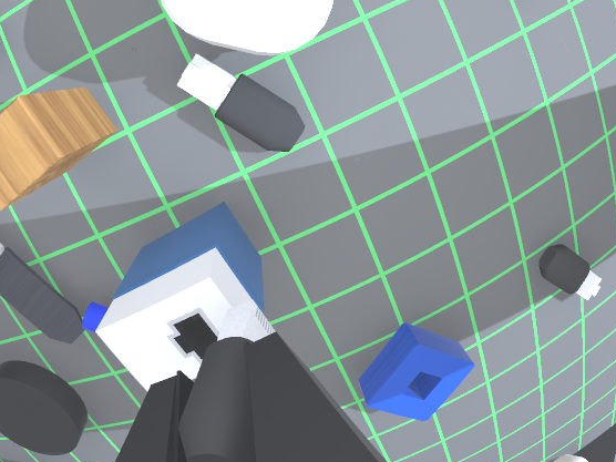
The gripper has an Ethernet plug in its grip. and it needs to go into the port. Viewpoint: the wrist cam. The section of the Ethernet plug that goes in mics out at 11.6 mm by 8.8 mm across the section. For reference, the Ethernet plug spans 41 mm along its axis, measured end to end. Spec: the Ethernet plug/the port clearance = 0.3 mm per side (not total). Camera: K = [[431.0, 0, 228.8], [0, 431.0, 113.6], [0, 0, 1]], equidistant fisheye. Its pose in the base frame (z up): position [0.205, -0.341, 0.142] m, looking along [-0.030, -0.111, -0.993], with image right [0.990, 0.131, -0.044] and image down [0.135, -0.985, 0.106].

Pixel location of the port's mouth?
(200, 337)

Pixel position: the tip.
(253, 322)

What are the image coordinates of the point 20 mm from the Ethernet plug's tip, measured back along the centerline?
(239, 383)

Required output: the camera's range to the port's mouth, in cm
10.6 cm

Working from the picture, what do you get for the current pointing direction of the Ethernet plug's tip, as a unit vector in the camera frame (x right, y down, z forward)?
[0.18, -0.16, 0.97]

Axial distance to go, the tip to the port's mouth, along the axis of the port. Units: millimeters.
2.0 mm

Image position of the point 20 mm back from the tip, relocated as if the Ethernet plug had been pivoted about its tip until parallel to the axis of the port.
(253, 379)

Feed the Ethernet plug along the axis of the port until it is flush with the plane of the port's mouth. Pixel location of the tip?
(253, 317)

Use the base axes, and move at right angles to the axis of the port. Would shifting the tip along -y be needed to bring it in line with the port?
Yes

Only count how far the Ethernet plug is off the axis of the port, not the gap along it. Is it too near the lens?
Yes

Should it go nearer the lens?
No

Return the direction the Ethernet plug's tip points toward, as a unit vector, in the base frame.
[0.12, 0.08, -0.99]

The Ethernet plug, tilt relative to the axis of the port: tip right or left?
Right

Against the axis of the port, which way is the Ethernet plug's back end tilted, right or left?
Left

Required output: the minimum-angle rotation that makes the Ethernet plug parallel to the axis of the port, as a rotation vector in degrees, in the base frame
[-4, 7, 0]

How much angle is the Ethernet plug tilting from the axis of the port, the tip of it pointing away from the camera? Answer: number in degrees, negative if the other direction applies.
-4

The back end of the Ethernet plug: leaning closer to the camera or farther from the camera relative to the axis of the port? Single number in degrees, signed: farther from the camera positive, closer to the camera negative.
4

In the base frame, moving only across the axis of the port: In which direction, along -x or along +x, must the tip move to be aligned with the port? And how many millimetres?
11.4 mm -x

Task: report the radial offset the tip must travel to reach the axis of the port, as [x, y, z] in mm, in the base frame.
[-11.4, -7.6, 0.0]
